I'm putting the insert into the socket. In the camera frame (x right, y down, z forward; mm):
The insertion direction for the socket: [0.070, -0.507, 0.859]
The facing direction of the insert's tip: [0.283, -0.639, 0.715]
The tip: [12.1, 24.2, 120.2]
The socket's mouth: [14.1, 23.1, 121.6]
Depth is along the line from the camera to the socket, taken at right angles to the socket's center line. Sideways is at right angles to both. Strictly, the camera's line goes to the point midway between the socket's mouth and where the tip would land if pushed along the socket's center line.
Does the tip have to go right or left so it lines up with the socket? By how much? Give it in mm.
1.9 mm right

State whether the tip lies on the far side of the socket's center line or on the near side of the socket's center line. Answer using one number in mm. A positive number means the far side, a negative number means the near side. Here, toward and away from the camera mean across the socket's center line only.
0.0

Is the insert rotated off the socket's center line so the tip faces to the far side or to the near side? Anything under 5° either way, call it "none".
Near side

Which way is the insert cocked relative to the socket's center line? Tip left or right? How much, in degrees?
13.4° right
